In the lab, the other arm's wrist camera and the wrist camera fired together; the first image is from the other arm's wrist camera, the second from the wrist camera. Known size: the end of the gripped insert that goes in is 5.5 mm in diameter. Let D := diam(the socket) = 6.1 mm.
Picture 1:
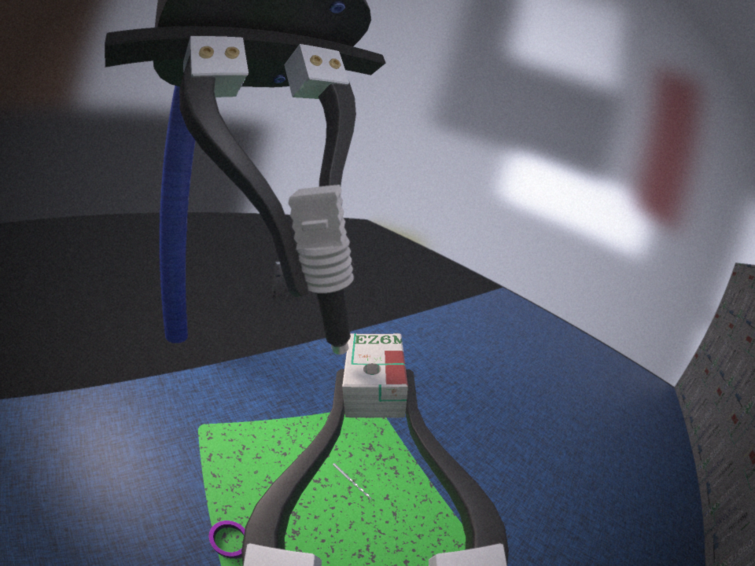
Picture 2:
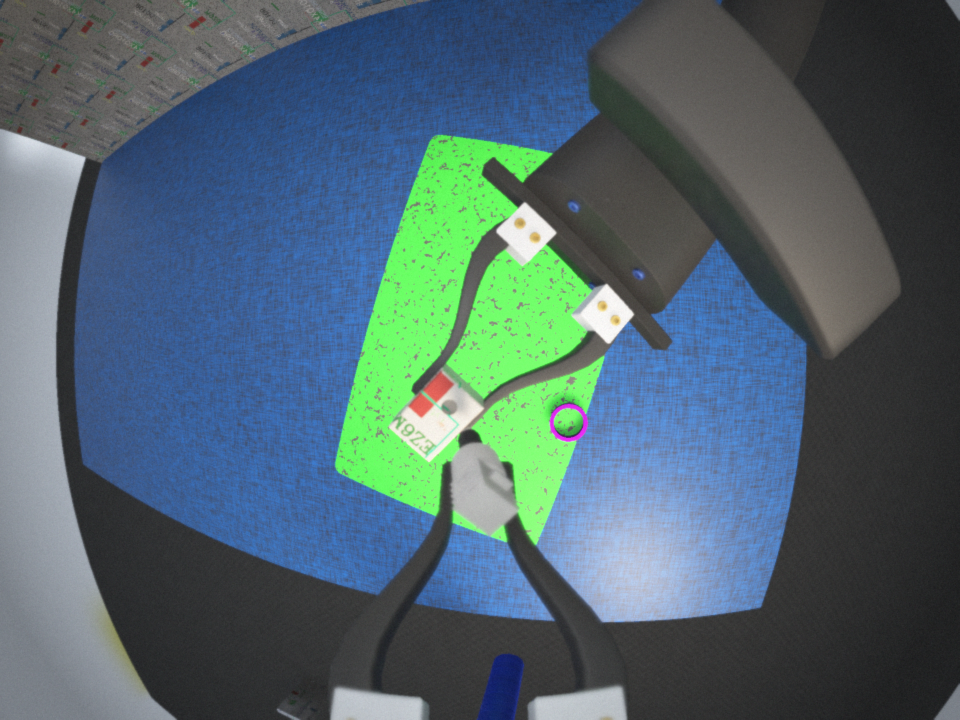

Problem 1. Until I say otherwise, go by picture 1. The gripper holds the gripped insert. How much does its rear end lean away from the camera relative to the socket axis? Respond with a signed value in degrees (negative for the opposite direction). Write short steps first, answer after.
If it were straight, the gripped insert would be seen about 54° from end-on
It's seen about 50° from end-on
Its rear end leans 54 - 50 = 4° closer to the camera, so its tip points farther from the camera
Answer: -4
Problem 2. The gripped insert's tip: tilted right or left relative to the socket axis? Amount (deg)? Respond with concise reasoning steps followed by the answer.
Tip at (340, 349)
50 mm back along its center line: (316, 194)
If it were straight, that would be at (332, 191)
The difference has a component of 14.8 px left
At about 3.86 px/mm, that's 14.8 / 3.86 = 3.8 mm
Its rear end leans asin(3.8 / 50) = 4° that way, so its tip points right
Answer: right, 4 degrees
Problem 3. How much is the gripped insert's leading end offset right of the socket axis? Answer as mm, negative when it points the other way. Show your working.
Tip at (340, 349), socket at (372, 368)
Gap along the axis ≈ 7.9 mm
Pushed straight in, it lands at (341, 367)
Its miss has a component of 30.2 px left
Scale that way ≈ 2.95 px/mm
Offset = 30.2 / 2.95 = 10.2 mm
Answer: -10.2
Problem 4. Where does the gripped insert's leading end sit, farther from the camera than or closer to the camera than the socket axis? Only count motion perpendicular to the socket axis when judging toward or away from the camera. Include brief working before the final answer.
Picture 1: tip at (340, 349), socket at (372, 368)
Picture 2: tip at (468, 434), socket at (449, 407)
Let g be the gap along the axis, d the offset away from picture 1's camera, and s the offset to the right in picture 1
s ≈ -10.2 mm
In picture 1 it looks 6.5 mm out along the axis: 0.76 g + 0.65 d + 0.04 s = 6.5
In picture 2 it looks 7.9 mm out along the axis: 0.3 g + 0.86 d - 0.41 s = 7.9
Solving: g = 7.7 mm, d = 1.6 mm
Answer: farther
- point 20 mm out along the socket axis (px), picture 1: (371, 318)
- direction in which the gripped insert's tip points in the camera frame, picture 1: [0.07, 0.88, 0.47]
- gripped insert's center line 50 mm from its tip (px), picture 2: (486, 509)
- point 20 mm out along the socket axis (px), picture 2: (445, 425)
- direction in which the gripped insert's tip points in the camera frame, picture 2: [-0.11, -0.15, 0.98]
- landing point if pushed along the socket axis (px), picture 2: (468, 427)
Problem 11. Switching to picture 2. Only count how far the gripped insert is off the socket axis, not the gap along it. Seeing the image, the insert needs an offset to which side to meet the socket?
The left
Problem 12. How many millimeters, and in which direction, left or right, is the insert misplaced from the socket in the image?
8.0 mm, right
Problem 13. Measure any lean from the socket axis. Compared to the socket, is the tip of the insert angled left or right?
Left.
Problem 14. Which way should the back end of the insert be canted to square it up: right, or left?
It should be canted left.
